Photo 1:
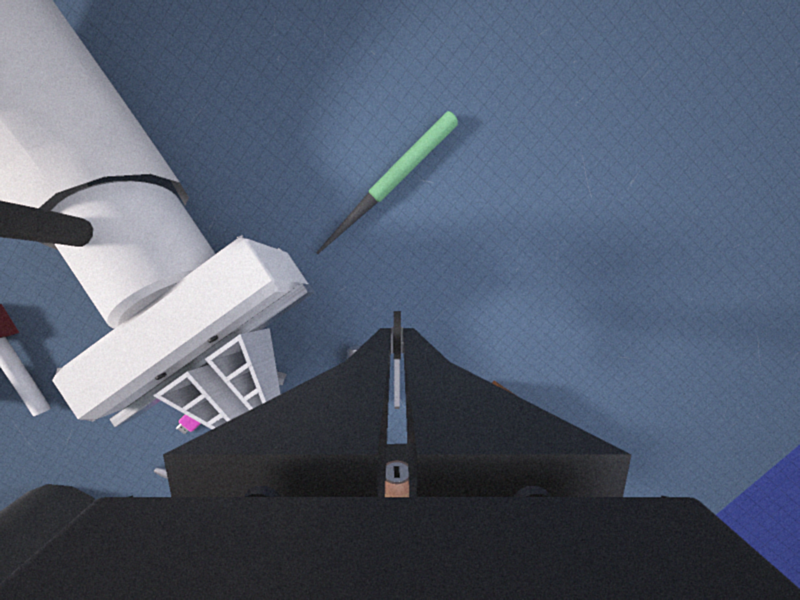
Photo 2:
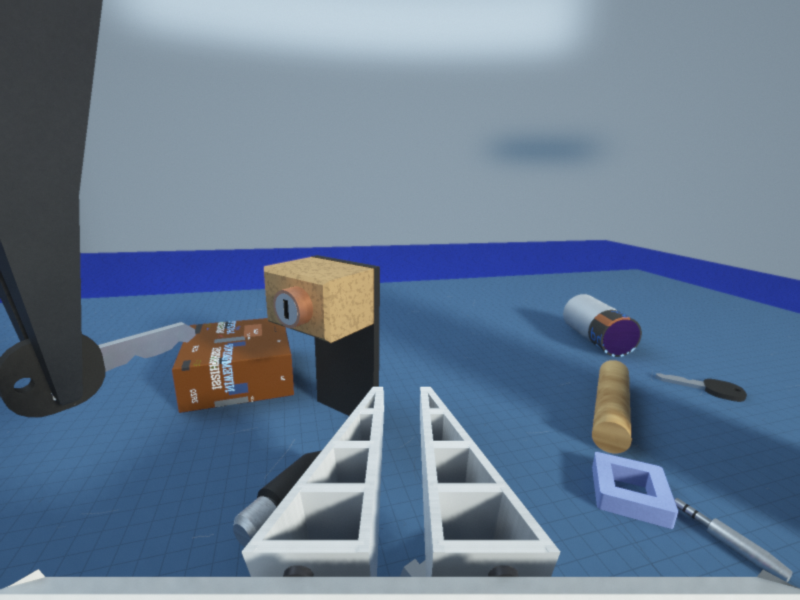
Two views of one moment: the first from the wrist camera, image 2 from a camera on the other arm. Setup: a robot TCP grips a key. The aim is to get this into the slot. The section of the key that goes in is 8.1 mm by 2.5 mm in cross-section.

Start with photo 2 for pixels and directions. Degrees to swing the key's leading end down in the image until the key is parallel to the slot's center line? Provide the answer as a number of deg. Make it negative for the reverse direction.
0
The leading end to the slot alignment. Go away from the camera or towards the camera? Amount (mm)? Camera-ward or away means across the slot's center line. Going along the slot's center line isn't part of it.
away, 1.1 mm
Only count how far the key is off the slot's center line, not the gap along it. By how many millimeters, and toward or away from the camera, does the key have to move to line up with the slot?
1.1 mm away from the camera.
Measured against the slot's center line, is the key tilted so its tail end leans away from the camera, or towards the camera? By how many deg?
0 deg
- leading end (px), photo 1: (396, 407)
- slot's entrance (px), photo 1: (396, 471)
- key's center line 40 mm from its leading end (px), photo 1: (397, 331)
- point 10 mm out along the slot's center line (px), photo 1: (396, 455)
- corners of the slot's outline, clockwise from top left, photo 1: (393, 466), (399, 465), (400, 478), (394, 478)
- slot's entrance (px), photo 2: (286, 309)
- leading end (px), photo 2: (193, 331)
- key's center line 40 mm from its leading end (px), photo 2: (47, 375)
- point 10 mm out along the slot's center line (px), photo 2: (266, 315)
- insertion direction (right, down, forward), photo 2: [0.57, -0.23, 0.79]
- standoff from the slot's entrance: 40.6 mm
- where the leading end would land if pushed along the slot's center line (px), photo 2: (285, 303)
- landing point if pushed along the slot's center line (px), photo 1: (396, 475)
